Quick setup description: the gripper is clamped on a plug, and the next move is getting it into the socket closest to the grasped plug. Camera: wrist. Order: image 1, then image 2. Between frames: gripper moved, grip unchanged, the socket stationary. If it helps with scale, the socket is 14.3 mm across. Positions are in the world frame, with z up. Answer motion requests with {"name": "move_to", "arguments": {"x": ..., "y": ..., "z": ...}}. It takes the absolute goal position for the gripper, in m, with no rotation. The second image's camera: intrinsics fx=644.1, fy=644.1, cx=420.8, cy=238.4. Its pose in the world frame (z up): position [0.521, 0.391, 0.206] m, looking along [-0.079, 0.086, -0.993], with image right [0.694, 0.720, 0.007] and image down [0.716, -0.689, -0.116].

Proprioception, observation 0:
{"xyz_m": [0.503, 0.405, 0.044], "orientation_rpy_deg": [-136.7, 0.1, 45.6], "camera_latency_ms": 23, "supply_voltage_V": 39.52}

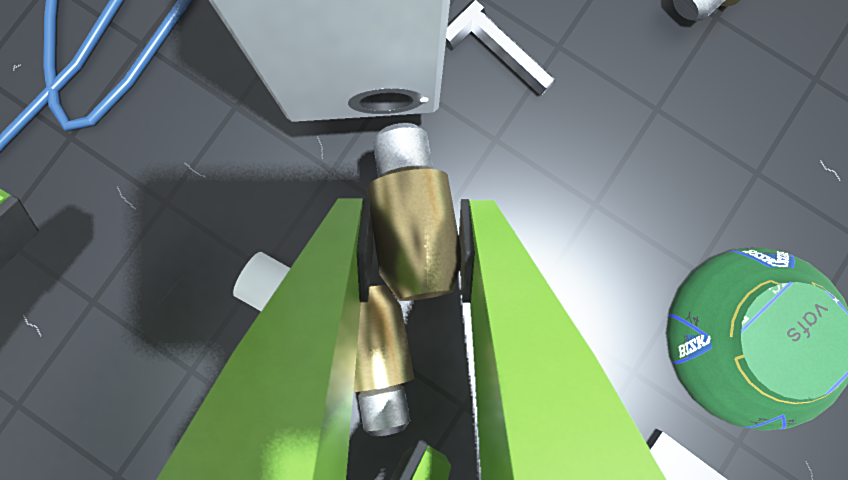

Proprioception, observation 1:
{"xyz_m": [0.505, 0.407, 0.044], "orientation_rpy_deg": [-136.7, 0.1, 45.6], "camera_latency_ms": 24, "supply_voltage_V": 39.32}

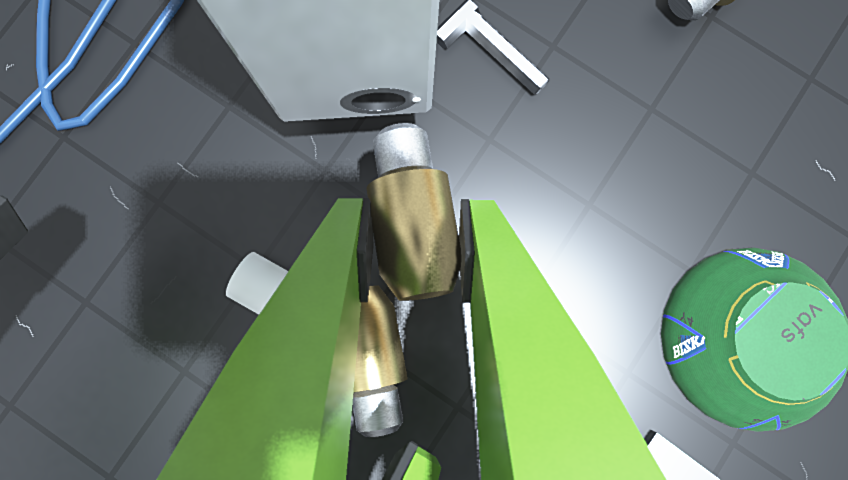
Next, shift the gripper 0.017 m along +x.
{"name": "move_to", "arguments": {"x": 0.522, "y": 0.407, "z": 0.044}}
